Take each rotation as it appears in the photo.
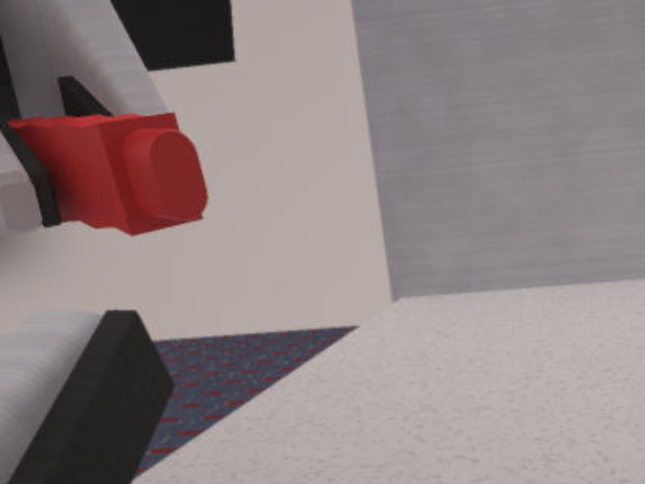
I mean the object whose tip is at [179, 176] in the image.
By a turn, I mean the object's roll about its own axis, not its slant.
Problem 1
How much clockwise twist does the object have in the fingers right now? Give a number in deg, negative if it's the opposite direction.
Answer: 0
